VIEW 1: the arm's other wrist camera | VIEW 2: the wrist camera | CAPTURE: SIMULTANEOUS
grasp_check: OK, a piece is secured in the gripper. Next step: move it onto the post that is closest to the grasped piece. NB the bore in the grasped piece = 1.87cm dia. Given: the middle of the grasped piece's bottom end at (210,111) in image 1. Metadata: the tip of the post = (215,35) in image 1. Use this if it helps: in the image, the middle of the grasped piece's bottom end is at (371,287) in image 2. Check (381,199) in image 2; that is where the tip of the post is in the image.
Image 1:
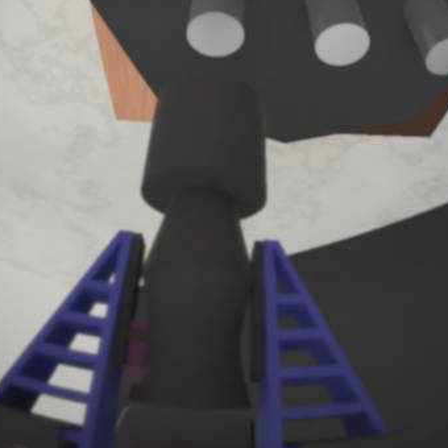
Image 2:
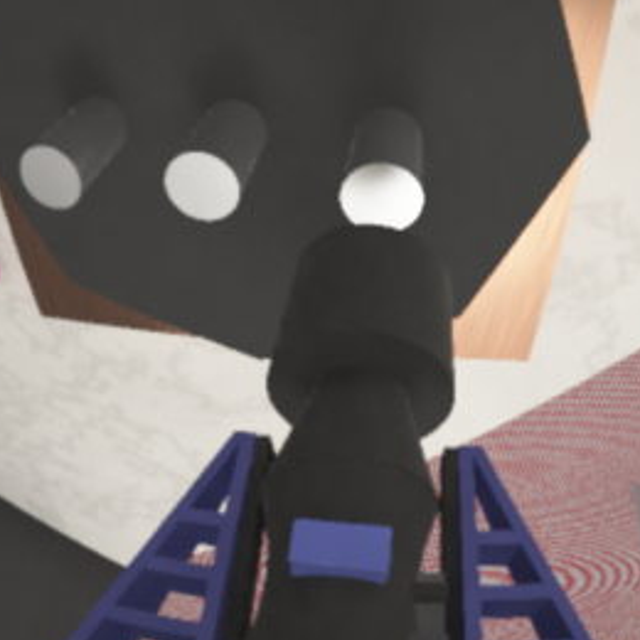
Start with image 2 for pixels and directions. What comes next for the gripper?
It's lined up and straight, so guide it straight on.
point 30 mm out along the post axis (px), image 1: (208,112)
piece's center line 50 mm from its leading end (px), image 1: (195,315)
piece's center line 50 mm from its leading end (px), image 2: (344,556)
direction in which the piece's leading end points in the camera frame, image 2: [0.03, -0.55, 0.83]
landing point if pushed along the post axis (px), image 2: (380,197)
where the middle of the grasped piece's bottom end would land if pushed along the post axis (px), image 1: (216,36)

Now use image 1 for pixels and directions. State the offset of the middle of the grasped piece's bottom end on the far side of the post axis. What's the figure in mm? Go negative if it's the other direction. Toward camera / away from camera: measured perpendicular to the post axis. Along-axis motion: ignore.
0
